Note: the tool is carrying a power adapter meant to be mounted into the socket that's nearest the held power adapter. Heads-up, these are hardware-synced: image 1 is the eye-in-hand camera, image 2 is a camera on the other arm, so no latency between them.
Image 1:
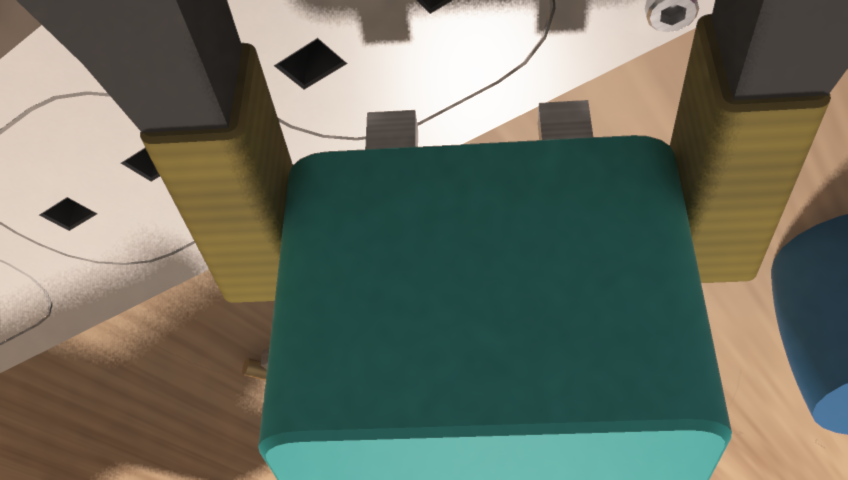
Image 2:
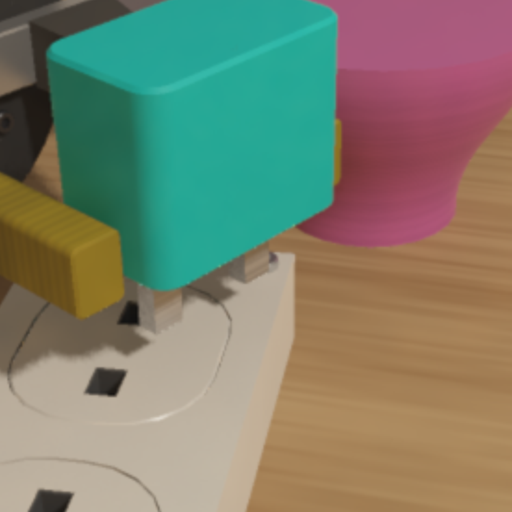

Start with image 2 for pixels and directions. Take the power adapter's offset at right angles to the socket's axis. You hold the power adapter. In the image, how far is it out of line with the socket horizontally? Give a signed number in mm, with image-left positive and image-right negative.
-15.6 mm
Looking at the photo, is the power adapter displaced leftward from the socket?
No
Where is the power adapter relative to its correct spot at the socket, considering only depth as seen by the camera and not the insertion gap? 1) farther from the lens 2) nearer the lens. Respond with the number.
1
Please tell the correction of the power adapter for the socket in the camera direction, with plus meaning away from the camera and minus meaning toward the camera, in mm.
-1.6 mm
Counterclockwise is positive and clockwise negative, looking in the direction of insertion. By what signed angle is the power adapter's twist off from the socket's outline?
-33°
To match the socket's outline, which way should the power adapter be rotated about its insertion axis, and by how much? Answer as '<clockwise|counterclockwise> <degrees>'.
counterclockwise 33
